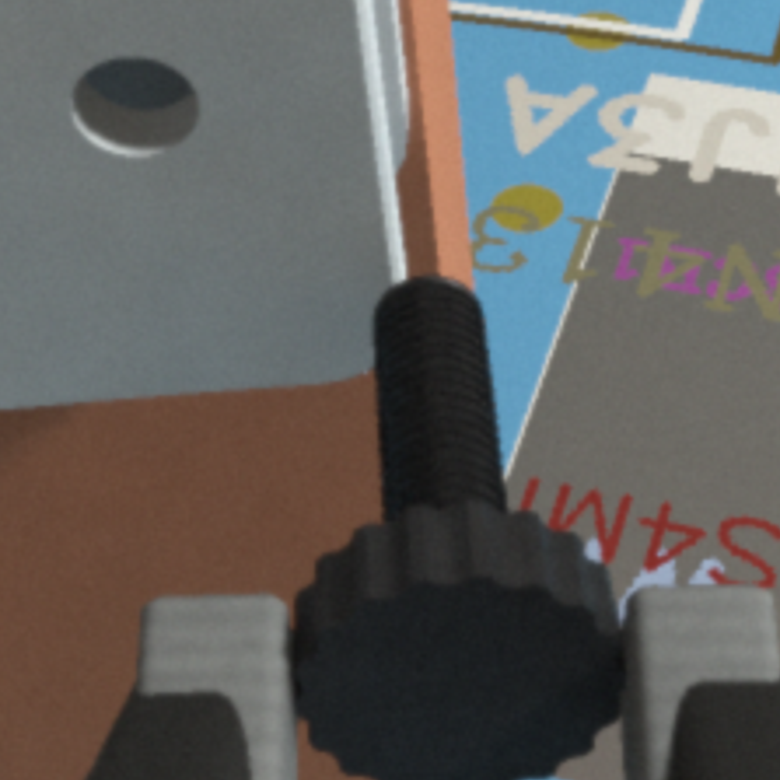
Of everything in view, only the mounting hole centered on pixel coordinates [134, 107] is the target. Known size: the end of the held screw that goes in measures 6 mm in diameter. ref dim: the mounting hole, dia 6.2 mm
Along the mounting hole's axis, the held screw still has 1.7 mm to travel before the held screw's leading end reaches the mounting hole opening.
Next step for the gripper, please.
Tilt the held screw's rear end 2° to the left and 8° away from the viewer, pivoting on its tip. Shift the held screw 15.4 mm to the left and 11.7 mm toward the viewer. Then push it straight in.
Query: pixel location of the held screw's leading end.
[428, 317]
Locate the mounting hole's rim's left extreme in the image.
[70, 105]
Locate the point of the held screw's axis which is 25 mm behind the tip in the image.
[459, 671]
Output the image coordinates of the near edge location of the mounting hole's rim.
[134, 57]
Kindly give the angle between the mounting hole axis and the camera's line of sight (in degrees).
40°
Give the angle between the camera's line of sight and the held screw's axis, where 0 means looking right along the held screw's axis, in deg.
38°
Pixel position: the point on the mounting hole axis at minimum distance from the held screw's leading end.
[131, 129]
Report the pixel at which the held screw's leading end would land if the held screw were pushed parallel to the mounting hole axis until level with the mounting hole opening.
[428, 294]
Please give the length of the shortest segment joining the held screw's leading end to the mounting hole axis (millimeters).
19.3 mm
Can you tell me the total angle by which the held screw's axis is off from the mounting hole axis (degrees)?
8°
